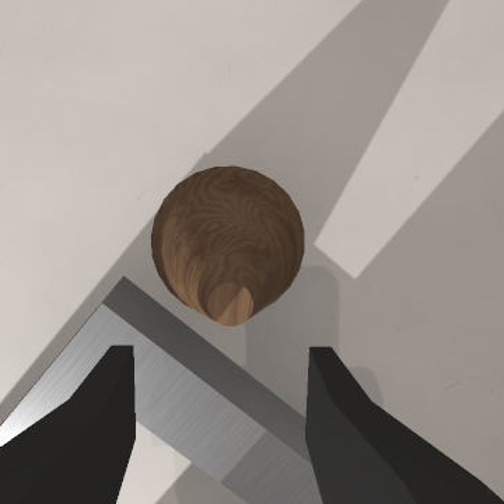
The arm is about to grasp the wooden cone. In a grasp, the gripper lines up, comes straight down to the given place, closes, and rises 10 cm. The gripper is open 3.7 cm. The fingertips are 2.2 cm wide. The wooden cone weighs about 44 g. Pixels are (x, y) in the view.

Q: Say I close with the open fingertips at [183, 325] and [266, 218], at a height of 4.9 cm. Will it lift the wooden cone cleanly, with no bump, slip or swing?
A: Yes
